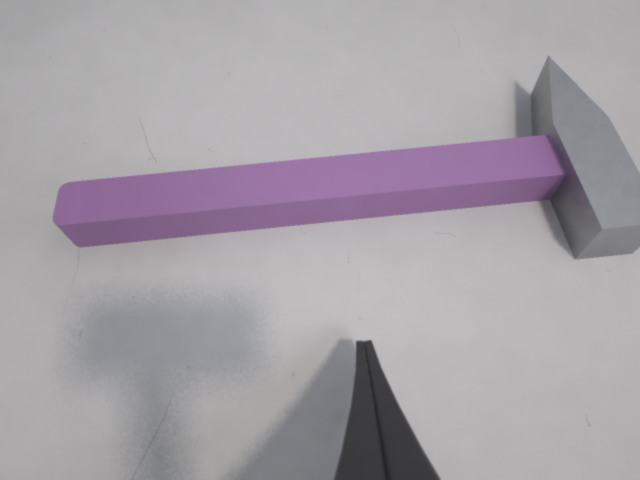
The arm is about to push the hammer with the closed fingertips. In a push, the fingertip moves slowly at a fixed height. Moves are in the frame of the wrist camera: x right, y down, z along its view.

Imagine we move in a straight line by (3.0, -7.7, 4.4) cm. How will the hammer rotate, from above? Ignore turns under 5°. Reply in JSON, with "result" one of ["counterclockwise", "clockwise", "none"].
{"result": "clockwise"}
